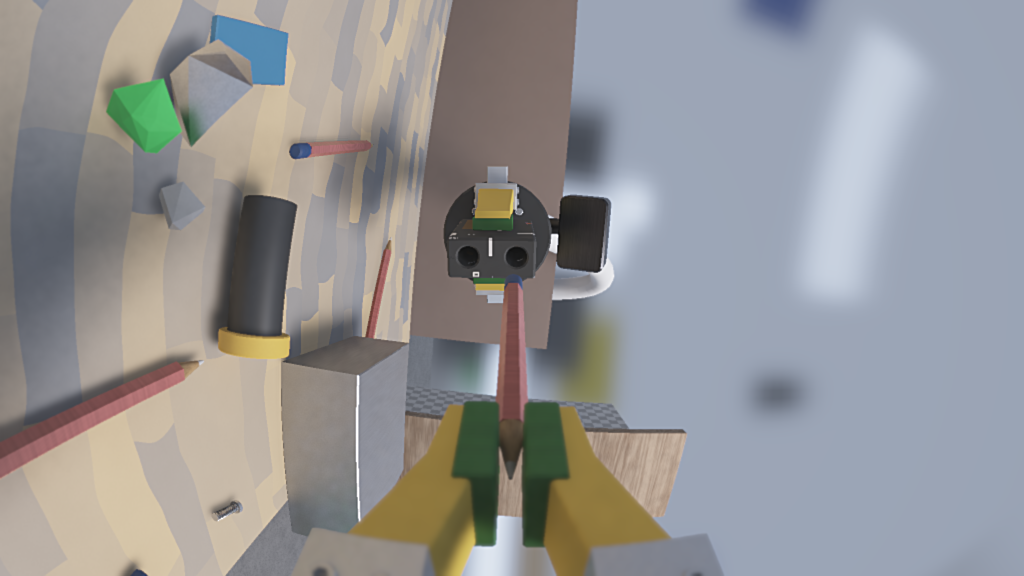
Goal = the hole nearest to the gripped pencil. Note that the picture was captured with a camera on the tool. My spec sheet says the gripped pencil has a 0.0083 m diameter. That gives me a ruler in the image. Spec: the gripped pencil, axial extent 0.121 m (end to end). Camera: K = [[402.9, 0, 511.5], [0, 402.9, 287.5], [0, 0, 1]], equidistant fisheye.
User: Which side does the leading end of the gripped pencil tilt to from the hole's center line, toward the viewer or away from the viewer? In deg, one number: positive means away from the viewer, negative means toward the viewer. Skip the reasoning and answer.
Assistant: 0
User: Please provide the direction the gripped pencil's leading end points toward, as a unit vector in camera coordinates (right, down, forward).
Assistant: [0.01, -0.34, 0.94]
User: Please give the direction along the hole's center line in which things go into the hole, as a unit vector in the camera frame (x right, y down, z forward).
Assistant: [0.01, -0.34, 0.94]
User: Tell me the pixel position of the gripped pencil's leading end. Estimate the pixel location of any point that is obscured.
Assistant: [513, 281]
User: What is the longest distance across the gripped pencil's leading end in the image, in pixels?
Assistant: 13
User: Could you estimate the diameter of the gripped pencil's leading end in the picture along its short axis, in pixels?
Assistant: 13
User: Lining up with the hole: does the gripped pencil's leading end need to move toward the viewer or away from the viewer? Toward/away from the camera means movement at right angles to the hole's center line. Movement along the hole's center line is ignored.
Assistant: toward
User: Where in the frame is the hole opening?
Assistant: [516, 257]
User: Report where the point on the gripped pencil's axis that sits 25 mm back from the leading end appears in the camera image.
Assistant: [513, 301]
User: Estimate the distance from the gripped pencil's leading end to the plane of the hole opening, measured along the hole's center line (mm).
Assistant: 26
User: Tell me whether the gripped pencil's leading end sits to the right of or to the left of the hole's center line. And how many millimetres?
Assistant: 1 mm left
